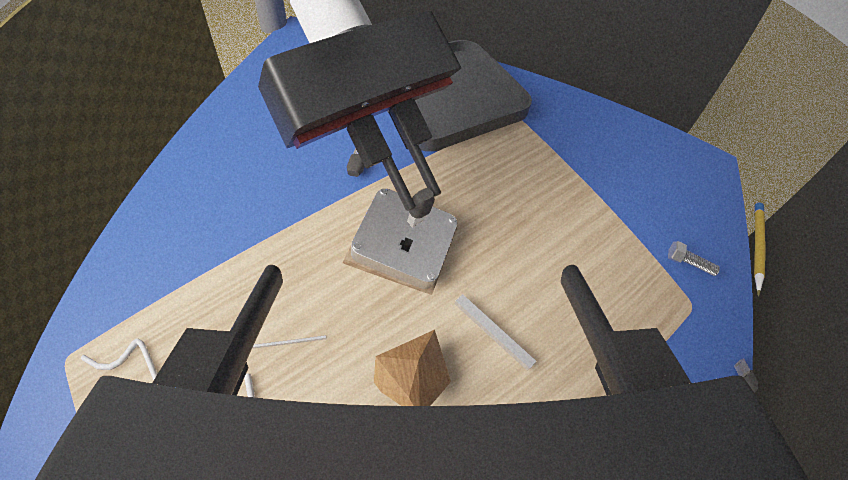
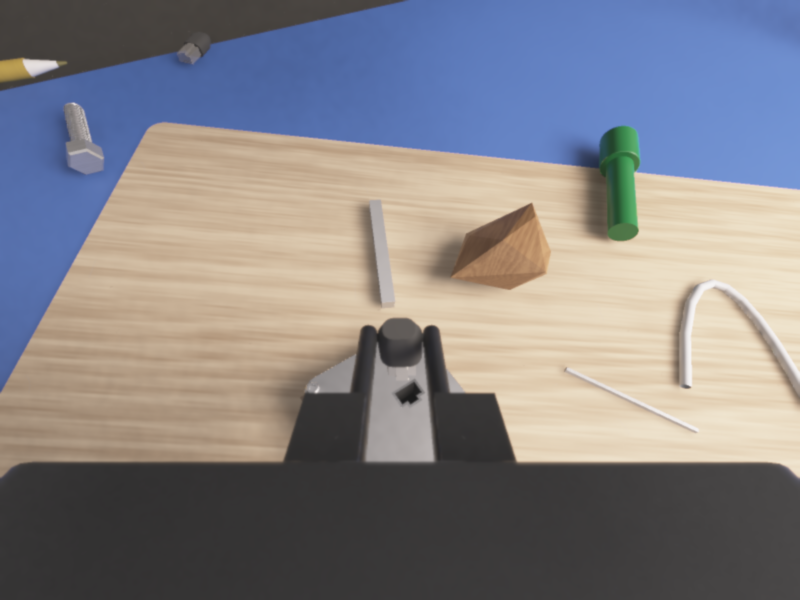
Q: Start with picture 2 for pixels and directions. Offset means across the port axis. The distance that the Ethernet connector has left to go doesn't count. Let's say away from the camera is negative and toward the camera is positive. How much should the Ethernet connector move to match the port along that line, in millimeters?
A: -2.3 mm
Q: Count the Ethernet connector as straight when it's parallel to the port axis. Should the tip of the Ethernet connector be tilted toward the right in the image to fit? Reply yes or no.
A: no
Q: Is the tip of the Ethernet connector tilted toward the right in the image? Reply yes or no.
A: yes
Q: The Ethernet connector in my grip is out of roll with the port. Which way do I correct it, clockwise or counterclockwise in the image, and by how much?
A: Counterclockwise, by 33°.
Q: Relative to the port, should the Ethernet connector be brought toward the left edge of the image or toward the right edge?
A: It should be brought toward the right edge.
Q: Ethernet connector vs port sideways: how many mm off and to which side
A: 3.5 mm, left
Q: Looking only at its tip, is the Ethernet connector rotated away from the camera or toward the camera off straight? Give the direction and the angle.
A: Away from the camera, 2°
